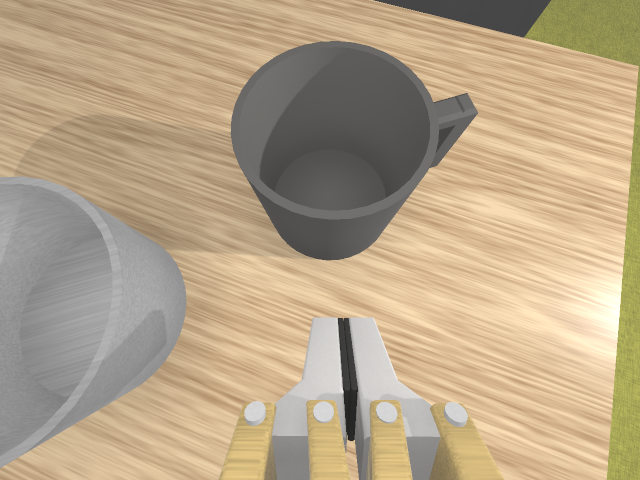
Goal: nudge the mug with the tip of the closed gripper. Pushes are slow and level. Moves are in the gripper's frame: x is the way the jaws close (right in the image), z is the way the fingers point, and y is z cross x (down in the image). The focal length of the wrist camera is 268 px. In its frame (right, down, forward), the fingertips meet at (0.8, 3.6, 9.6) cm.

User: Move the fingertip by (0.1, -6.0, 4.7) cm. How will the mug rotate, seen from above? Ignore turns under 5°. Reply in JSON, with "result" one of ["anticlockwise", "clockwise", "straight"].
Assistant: {"result": "straight"}

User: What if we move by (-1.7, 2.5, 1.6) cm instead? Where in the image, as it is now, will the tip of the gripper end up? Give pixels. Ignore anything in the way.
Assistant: (300, 357)

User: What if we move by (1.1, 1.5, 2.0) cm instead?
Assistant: (364, 334)

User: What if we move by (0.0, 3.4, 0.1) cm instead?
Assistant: (340, 402)

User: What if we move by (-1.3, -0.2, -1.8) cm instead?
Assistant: (302, 378)
